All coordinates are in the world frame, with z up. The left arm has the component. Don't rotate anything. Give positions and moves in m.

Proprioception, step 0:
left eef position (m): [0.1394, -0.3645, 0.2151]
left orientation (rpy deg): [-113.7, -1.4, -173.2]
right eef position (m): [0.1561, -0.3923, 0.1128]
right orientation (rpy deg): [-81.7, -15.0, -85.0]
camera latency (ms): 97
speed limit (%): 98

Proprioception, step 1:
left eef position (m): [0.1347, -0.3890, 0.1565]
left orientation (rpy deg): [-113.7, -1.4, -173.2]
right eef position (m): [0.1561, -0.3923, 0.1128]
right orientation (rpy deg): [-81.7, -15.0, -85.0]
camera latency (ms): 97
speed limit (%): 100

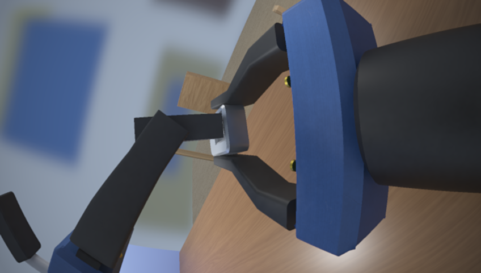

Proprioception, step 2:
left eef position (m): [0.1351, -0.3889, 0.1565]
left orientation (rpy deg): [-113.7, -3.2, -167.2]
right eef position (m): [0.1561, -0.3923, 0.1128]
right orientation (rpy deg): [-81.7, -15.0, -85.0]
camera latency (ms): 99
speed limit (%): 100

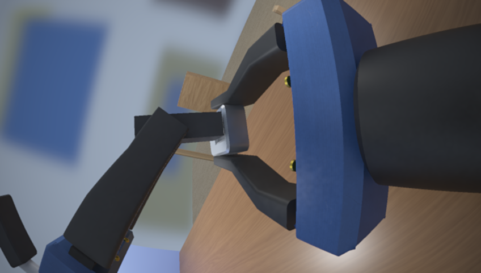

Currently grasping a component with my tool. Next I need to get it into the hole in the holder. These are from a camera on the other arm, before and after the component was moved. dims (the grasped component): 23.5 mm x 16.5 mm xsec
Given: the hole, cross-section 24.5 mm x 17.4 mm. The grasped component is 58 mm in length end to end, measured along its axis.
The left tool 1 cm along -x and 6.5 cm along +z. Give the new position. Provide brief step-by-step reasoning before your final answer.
Now at [0.1351, -0.3889, 0.1565]
Move by [-0.0100, 0.0000, 0.0650]
x: 0.1351 - 0.0100 = 0.1251
y: -0.3889 + 0.0000 = -0.3889
z: 0.1565 + 0.0650 = 0.2215
Answer: [0.1251, -0.3889, 0.2215]
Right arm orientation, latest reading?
[-81.7, -15.0, -85.0]
